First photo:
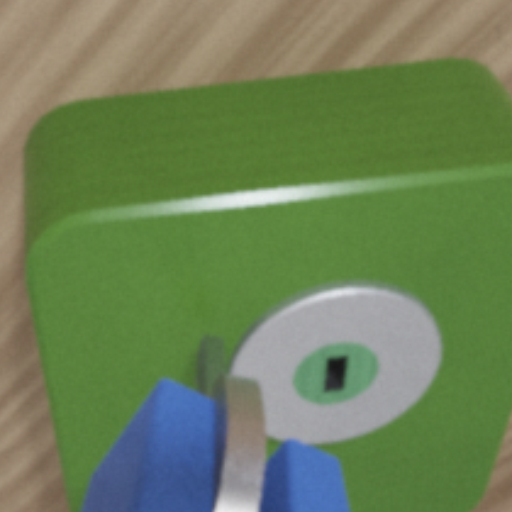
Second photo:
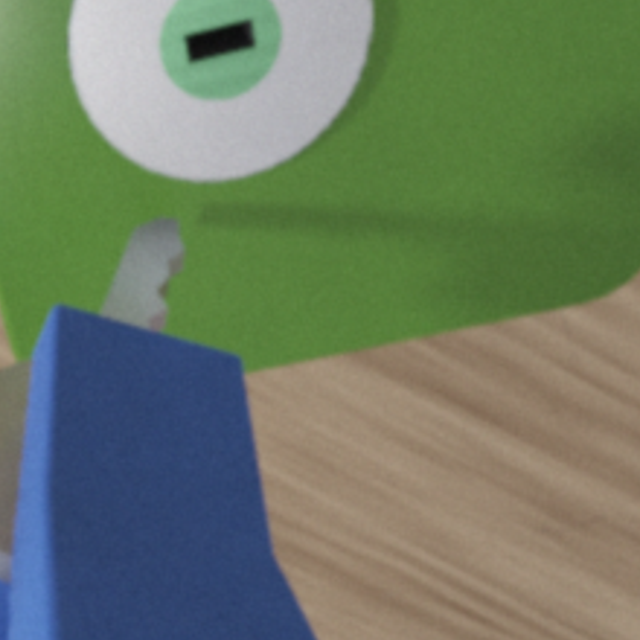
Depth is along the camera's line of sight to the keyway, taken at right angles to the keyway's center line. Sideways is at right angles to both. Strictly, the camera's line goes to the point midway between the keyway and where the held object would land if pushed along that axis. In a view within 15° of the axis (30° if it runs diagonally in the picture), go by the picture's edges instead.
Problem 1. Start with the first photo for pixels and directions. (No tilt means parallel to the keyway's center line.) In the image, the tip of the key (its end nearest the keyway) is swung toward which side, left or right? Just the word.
right

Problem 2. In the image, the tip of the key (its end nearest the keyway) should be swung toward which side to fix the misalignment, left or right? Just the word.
left

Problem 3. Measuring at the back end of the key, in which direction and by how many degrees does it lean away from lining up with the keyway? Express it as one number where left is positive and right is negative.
+2.1°

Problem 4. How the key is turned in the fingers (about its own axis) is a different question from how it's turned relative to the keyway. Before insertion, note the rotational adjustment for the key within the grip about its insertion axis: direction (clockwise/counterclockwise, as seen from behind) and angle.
Clockwise, 17.1°

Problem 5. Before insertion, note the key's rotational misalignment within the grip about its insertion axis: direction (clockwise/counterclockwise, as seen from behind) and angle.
Counterclockwise, 17.1°

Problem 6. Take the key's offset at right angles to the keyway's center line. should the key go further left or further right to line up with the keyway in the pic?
further right

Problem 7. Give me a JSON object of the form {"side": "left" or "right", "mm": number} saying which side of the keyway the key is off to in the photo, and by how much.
{"side": "left", "mm": 16.2}

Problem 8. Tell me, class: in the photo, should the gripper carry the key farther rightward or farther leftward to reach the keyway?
It should carry it farther rightward.

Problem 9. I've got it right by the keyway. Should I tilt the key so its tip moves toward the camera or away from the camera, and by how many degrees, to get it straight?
Tip toward the camera, 19.8°

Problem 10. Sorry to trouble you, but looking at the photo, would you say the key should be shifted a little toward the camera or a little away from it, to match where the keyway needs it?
away

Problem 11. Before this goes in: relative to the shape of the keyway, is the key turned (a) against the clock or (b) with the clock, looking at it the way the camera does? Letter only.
b

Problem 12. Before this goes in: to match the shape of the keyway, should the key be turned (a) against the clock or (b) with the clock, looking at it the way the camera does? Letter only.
a
